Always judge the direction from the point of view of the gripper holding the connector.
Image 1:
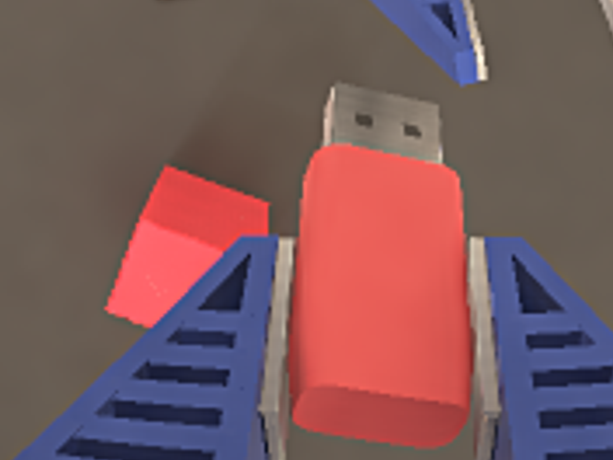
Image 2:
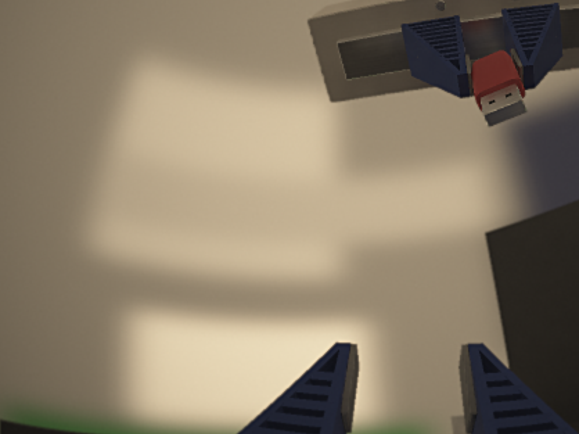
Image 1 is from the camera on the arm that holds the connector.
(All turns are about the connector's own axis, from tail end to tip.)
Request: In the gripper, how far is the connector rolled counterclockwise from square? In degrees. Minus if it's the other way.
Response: -16
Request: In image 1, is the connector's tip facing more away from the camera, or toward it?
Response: away
